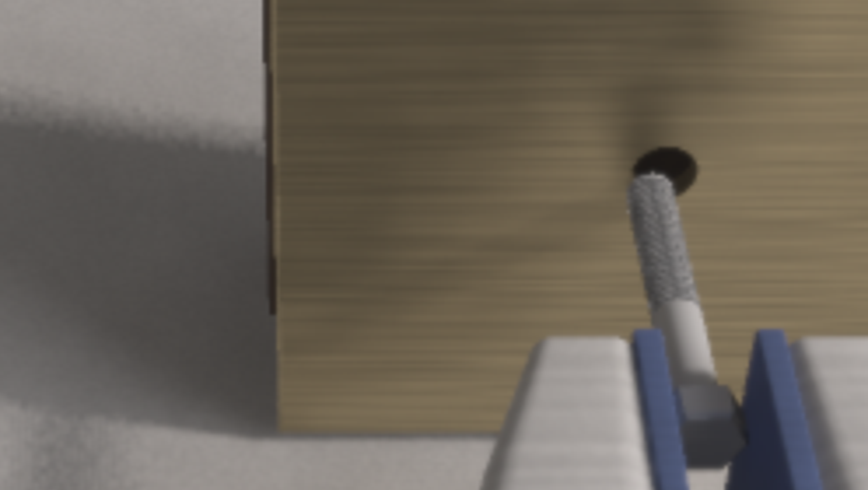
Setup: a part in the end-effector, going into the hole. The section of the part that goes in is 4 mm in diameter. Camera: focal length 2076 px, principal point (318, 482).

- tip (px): (648, 191)
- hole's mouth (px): (664, 173)
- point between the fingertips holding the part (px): (692, 415)
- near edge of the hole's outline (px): (659, 147)
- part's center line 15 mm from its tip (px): (675, 312)
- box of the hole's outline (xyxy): [630, 146, 698, 200]
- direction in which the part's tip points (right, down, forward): [-0.03, -0.73, 0.69]
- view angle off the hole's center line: 38 degrees
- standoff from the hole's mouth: 0.2 mm
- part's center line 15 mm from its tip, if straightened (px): (670, 308)
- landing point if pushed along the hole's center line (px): (648, 189)
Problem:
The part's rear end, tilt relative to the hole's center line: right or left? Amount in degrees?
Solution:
1 degree right
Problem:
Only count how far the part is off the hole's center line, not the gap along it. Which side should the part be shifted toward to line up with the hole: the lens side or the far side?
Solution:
the lens side
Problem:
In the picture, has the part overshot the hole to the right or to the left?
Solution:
It has overshot to the left.
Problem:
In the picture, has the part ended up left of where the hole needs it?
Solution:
Yes
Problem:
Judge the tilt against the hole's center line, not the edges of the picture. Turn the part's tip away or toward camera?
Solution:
away
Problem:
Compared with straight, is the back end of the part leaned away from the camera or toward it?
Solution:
Away from the camera
